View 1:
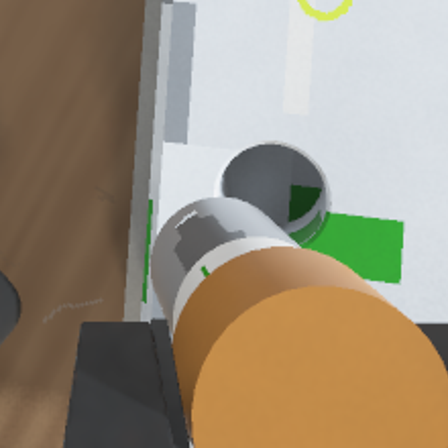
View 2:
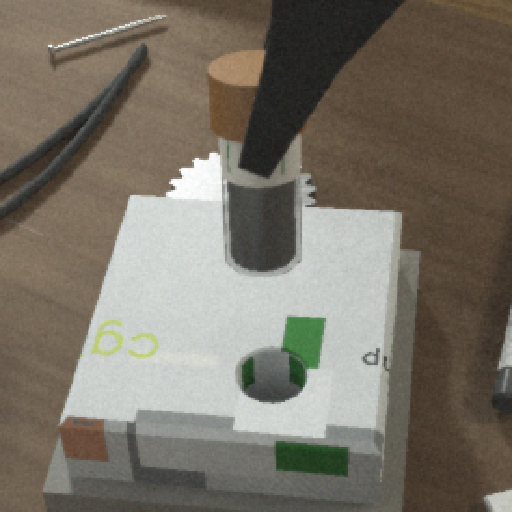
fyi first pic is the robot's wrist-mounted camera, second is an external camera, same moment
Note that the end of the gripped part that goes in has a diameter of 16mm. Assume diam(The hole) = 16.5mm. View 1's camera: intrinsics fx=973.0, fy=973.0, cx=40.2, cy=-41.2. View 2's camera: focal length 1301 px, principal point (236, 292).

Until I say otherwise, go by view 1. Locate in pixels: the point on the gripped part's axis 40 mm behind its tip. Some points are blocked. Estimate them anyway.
(315, 408)
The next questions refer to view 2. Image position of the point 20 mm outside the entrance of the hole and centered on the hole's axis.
(269, 314)
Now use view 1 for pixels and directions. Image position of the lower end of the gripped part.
(218, 264)
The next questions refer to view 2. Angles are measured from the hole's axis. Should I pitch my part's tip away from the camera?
Yes.
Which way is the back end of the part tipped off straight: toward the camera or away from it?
The back end is tipped away from the camera.
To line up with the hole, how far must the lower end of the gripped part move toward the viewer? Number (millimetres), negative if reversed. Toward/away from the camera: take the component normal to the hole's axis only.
-5
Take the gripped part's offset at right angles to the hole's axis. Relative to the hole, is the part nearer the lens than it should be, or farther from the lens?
Nearer
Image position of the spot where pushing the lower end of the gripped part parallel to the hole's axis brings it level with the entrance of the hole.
(268, 392)
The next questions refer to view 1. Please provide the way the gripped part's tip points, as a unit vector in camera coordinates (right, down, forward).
[0.00, 0.05, 1.00]
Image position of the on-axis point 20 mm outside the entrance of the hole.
(269, 227)
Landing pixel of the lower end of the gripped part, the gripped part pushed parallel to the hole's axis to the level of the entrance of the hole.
(236, 193)
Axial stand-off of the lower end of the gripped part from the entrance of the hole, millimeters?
42 mm
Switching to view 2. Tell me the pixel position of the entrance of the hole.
(272, 374)
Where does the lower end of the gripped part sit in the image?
(263, 260)
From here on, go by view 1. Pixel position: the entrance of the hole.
(271, 197)
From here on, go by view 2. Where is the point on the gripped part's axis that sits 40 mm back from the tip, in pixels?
(257, 78)
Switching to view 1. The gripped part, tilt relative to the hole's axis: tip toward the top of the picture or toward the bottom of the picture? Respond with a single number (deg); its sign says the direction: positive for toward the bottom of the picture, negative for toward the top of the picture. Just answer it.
+1
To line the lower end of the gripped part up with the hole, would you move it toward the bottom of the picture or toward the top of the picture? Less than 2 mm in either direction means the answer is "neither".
neither
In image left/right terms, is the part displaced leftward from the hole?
Yes
